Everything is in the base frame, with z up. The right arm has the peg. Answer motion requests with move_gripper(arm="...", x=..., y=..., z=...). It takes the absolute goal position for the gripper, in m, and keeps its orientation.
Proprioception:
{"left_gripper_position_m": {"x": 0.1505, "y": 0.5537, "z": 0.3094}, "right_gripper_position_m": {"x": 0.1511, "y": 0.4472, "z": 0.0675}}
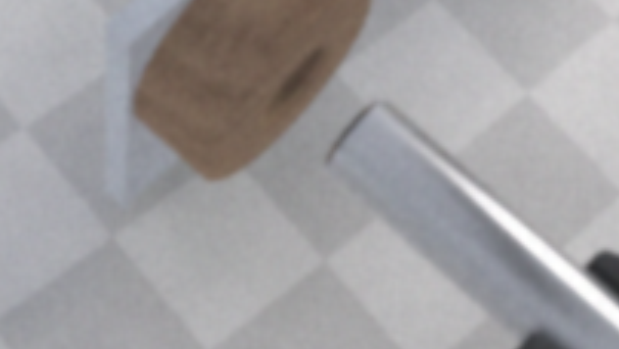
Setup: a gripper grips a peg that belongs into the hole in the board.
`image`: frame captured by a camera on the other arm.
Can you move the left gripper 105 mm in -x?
move_gripper(arm="left", x=0.0455, y=0.5537, z=0.3094)
